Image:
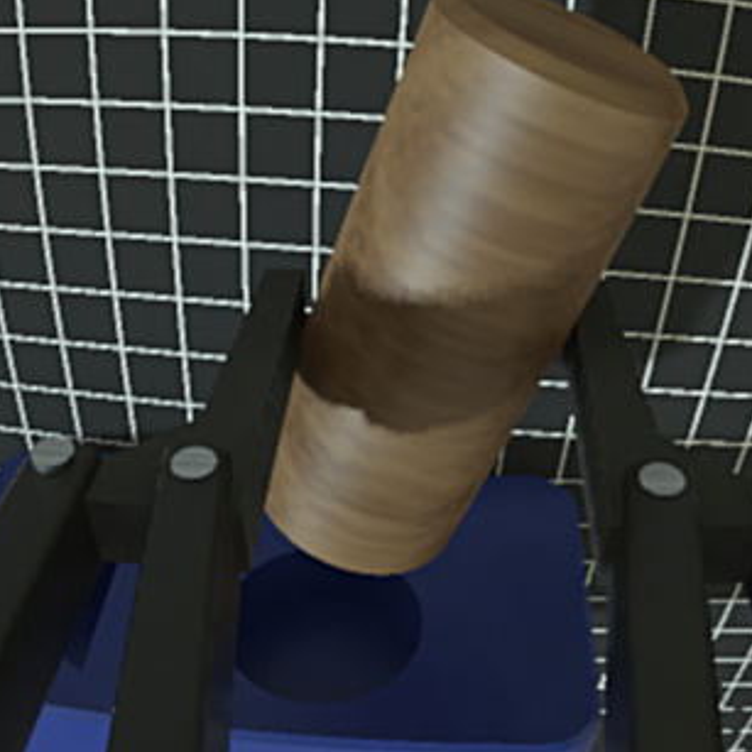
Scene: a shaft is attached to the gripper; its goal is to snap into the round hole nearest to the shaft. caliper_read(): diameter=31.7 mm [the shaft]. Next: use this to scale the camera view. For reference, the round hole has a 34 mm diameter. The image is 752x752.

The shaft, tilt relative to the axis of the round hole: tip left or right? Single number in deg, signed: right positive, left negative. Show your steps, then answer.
Tip at (351, 499)
50 mm back along its center line: (480, 227)
If it were straight, that would be at (342, 204)
The difference has a component of 136.4 px right
At about 8.16 px/mm, that's 136.4 / 8.16 = 16.7 mm
Its tail end leans asin(16.7 / 50) = 20° that way, so its tip points left
=> -20
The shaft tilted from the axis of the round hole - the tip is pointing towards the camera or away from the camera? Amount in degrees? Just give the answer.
2° away
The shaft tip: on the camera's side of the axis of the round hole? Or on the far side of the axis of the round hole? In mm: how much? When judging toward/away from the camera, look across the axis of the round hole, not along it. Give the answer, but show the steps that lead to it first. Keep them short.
Tip at (351, 499), round hole at (322, 620)
Gap along the axis ≈ 25.3 mm
Pushed straight in, it lands at (355, 602)
Its miss has a component of 16.7 px away from the camera
Scale that way ≈ 4.56 px/mm
Offset = 16.7 / 4.56 = 3.7 mm
=> 3.7 mm to the far side
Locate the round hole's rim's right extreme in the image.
(422, 614)
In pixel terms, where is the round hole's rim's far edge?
(318, 547)
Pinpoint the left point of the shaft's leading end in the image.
(263, 482)
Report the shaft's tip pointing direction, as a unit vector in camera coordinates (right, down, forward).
[-0.35, 0.79, 0.50]
